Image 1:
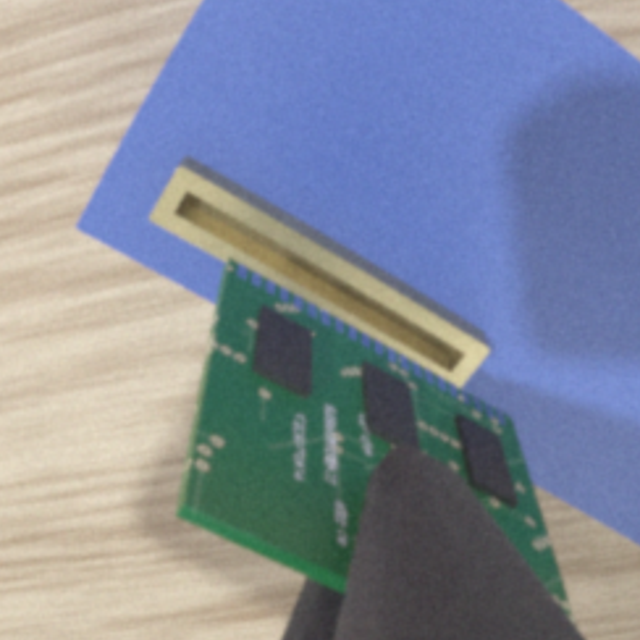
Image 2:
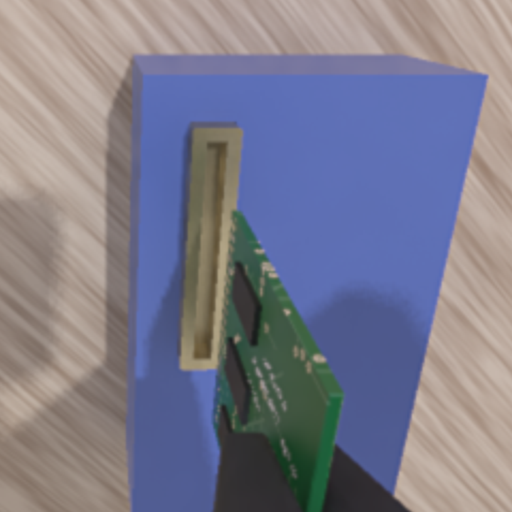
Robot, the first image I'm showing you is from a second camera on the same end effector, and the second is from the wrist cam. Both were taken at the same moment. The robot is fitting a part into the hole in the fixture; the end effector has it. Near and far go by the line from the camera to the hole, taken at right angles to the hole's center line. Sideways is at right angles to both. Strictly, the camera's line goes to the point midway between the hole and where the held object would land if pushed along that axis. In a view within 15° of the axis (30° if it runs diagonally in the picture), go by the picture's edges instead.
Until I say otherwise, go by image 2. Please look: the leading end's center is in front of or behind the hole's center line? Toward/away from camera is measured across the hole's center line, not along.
Behind
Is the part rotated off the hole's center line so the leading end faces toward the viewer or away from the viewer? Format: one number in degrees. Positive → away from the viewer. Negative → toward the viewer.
-2
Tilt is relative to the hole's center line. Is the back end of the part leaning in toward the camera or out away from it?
away
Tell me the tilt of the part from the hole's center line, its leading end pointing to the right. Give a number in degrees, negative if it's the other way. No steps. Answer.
1
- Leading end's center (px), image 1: (375, 344)
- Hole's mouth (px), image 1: (324, 284)
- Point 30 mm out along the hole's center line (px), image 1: (320, 392)
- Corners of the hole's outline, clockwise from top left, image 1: (186, 190), (466, 354), (451, 373), (173, 213)
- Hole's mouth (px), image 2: (209, 258)
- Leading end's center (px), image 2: (225, 322)
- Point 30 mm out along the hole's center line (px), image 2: (241, 338)
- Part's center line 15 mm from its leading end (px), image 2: (242, 372)
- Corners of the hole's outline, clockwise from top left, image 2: (206, 142), (227, 142), (211, 359), (193, 359)
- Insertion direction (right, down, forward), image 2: [-0.01, -0.37, 0.93]
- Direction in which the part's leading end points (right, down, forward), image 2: [-0.01, -0.41, 0.91]
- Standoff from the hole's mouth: 13 mm
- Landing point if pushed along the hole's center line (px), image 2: (213, 291)
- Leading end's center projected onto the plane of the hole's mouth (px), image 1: (372, 303)
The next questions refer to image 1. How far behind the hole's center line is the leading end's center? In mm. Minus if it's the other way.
3
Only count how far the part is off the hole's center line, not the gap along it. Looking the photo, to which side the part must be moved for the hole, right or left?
Left
